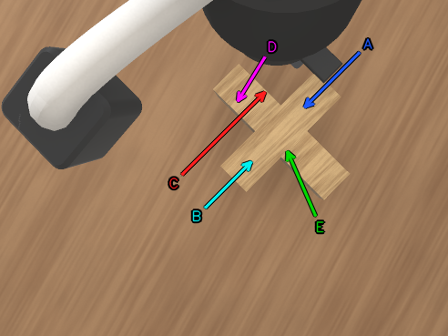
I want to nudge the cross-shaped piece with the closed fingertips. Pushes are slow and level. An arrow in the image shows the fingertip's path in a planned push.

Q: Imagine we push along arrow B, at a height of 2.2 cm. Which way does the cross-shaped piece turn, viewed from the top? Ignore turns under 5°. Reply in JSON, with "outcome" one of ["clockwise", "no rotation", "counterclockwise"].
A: {"outcome": "no rotation"}
